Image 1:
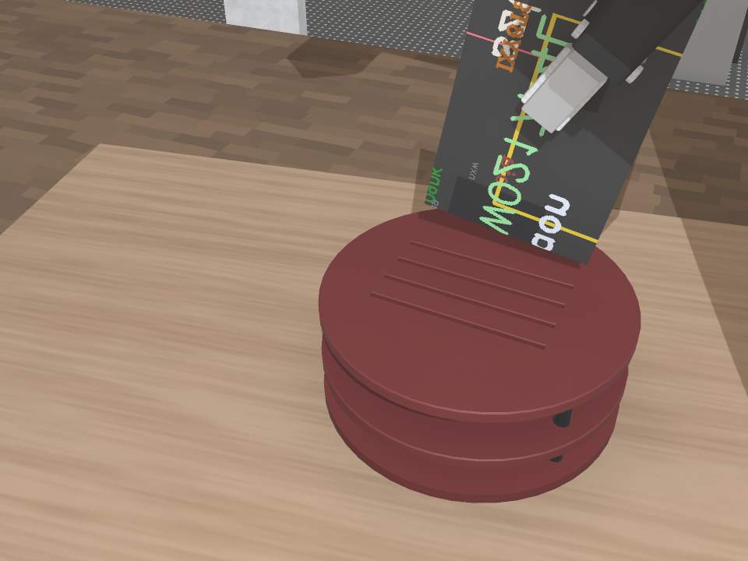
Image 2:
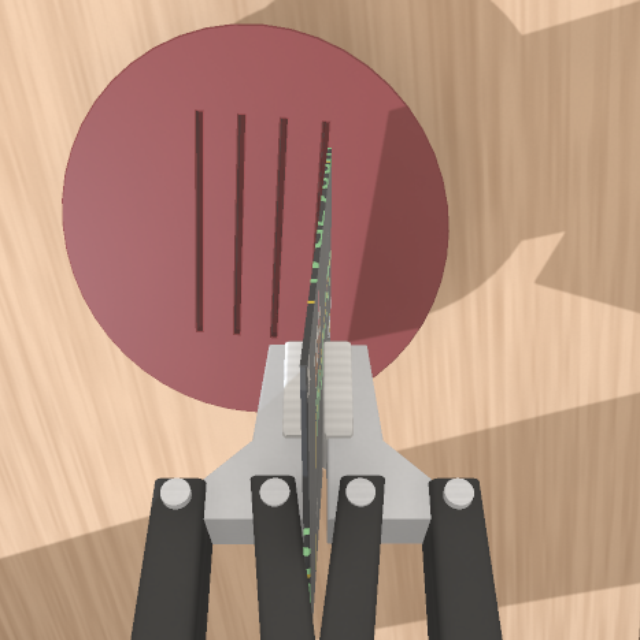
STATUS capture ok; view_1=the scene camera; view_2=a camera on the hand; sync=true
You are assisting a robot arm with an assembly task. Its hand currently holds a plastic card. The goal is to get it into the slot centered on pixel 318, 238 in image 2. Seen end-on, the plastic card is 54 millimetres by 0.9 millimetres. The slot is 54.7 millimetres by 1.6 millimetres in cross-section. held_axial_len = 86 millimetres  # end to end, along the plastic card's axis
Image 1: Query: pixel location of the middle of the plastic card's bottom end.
x=504, y=233

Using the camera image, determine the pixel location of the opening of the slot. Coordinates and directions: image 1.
x=488, y=263

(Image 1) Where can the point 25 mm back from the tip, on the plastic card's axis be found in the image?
x=526, y=168

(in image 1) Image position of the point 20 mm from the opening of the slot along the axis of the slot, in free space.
x=493, y=211

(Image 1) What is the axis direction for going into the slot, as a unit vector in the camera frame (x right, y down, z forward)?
[0.01, 0.78, 0.62]

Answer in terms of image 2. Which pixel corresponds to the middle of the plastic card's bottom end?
x=329, y=262

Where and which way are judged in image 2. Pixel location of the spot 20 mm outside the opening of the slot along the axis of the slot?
x=314, y=258

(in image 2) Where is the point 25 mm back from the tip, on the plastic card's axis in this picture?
x=324, y=313

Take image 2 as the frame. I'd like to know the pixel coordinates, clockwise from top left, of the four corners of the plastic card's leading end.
x=327, y=154, x=331, y=154, x=330, y=353, x=326, y=353

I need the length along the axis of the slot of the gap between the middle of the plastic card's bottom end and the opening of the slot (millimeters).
10.8

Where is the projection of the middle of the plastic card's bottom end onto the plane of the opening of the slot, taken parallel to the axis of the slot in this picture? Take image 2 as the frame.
x=330, y=251

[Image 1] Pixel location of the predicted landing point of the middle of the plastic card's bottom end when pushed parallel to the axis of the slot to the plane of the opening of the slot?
x=501, y=260

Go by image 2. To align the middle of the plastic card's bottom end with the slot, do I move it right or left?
left

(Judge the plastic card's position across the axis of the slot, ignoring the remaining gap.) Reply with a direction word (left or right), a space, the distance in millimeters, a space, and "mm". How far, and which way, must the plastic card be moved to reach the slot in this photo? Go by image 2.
left 3.0 mm

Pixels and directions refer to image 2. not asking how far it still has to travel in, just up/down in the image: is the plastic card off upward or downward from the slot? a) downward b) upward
a

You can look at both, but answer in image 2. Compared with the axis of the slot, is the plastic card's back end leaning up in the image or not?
no

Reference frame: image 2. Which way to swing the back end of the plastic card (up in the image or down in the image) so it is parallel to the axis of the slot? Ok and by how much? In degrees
10 degrees up

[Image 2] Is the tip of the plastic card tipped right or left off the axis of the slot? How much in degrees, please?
1 degree right

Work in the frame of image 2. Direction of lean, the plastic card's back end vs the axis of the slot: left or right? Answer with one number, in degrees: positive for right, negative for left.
-1

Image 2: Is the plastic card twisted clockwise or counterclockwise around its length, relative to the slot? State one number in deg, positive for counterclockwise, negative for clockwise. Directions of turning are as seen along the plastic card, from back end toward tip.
4

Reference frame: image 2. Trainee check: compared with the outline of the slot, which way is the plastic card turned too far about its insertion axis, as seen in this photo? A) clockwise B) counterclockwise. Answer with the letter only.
B
